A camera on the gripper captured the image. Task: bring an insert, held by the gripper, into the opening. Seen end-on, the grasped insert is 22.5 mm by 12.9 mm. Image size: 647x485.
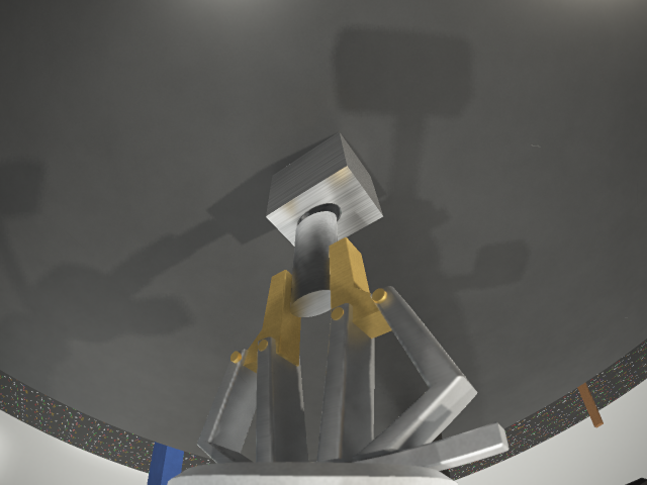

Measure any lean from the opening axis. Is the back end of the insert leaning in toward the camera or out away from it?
away
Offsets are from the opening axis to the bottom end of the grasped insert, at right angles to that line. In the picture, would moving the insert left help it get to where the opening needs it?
No
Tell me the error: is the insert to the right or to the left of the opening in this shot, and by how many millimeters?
To the left, 2 millimeters
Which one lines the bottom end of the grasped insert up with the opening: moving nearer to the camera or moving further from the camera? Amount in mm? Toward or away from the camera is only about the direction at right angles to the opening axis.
nearer, 1 mm
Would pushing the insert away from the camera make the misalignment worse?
Yes
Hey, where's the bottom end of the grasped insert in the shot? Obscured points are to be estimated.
[315, 225]
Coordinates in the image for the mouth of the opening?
[318, 219]
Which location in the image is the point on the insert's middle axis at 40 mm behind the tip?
[314, 288]
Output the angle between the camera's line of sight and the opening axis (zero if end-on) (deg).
35°
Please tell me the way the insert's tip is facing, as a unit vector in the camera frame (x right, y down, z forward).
[-0.01, -0.67, 0.74]
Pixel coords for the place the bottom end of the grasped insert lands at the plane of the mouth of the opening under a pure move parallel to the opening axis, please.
[315, 221]
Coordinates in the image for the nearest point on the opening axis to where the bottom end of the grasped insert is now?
[319, 223]
